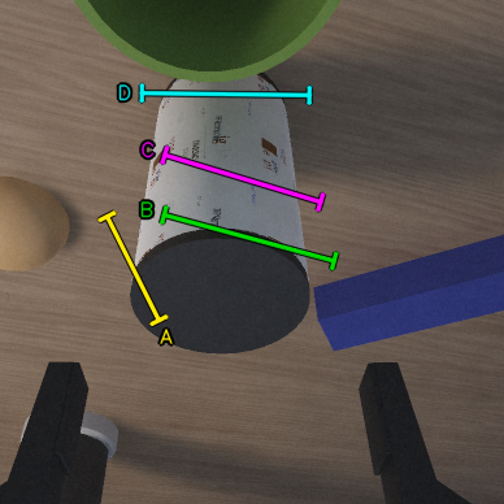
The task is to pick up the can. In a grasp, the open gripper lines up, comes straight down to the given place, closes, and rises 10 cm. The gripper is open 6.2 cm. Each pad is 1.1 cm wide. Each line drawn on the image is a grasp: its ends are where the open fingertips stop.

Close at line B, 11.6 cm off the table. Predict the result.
It slips out as the fingers close.
